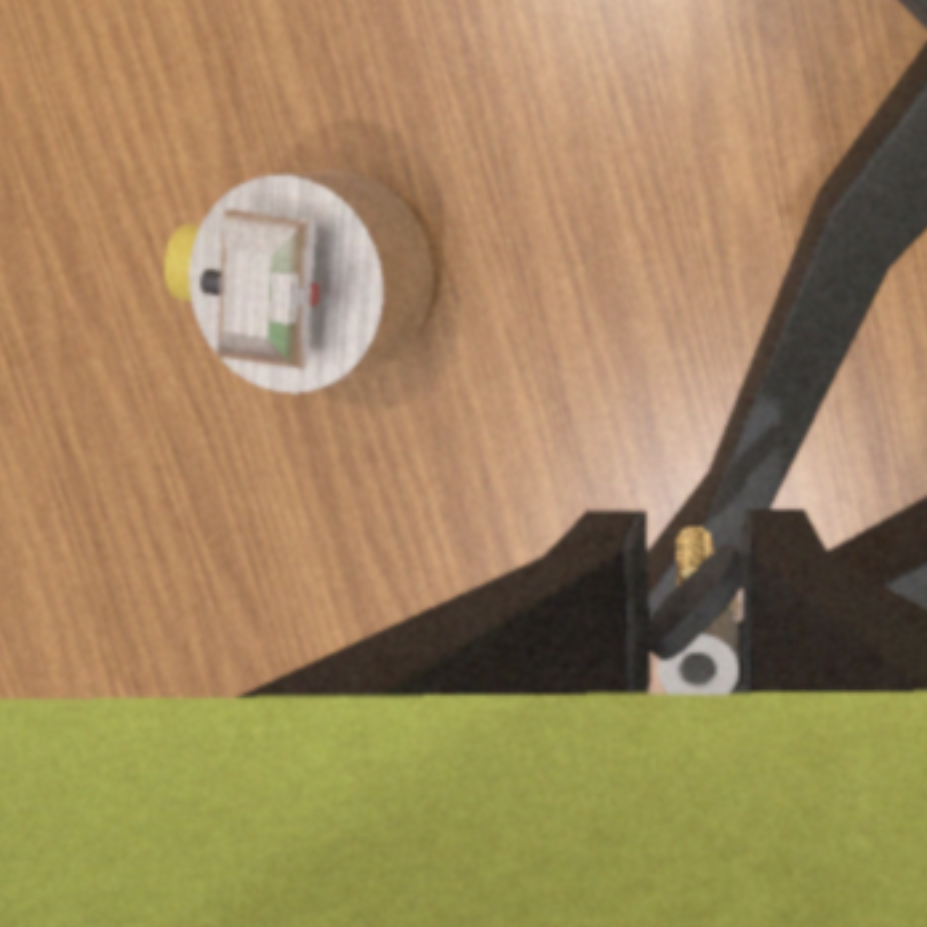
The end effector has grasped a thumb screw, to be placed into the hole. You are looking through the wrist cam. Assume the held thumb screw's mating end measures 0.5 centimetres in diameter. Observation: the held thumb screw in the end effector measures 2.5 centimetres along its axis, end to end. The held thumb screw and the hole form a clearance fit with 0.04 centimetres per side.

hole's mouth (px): (697, 670)
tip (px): (694, 542)
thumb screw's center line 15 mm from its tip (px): (695, 587)
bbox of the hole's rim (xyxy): [679, 653, 716, 686]
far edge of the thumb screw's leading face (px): (693, 558)
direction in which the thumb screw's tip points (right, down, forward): [-0.06, -0.29, 0.96]
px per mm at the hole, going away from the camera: 5.7
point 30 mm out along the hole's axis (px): (687, 787)
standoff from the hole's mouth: 9.9 mm
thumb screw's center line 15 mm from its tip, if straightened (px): (689, 590)
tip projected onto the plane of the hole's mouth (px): (697, 514)
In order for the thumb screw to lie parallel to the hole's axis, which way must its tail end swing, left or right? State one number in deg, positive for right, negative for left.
-3
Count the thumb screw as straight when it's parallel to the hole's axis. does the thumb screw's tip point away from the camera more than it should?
yes
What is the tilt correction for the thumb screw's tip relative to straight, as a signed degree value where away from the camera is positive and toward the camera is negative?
-2°
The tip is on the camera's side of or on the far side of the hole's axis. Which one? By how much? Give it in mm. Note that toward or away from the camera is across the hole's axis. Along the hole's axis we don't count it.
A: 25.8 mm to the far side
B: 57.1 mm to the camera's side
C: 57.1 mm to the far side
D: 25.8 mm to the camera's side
D
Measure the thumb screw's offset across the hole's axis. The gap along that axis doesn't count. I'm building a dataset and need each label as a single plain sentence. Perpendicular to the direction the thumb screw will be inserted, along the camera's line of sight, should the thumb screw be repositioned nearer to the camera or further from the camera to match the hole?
It should be repositioned further from the camera.
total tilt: 4°
